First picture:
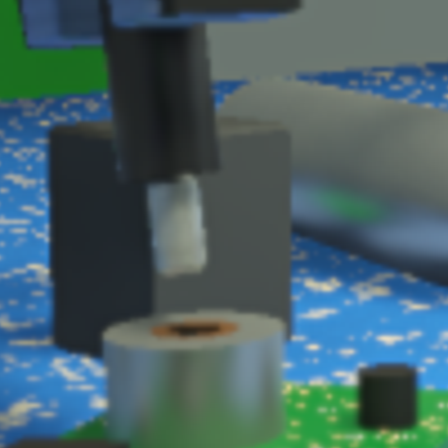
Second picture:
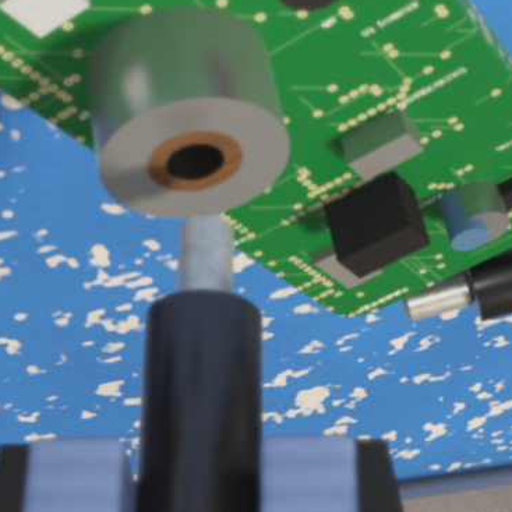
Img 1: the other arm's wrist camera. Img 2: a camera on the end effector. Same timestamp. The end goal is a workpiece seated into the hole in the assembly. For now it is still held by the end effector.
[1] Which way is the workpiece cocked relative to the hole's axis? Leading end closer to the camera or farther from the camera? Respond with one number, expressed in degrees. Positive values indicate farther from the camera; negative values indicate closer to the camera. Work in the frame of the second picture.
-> 1

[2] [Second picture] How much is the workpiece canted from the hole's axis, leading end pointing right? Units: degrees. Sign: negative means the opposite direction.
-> 10

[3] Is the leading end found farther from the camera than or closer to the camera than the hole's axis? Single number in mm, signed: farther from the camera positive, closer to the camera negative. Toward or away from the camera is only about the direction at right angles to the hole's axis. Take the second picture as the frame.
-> 1.5
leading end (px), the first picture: [182, 273]
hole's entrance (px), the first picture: [195, 329]
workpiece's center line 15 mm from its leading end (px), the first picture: [167, 141]
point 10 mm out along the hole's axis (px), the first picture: [193, 243]
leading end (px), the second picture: [206, 224]
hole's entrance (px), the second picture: [195, 162]
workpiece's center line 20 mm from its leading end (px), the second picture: [202, 404]
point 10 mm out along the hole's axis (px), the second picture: [210, 242]
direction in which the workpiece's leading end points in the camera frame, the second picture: [-0.02, -0.87, 0.50]
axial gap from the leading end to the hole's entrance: 6.7 mm
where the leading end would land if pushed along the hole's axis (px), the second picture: [196, 170]
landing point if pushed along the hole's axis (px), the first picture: [183, 331]

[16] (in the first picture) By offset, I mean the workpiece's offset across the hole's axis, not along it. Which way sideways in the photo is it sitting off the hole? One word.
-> left

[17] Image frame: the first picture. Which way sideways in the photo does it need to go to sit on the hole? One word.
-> right

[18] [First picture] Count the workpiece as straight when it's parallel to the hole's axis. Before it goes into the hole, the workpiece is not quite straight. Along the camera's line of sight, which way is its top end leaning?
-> Away from the camera

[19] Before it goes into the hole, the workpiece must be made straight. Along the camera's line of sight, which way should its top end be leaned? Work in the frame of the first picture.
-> Toward the camera
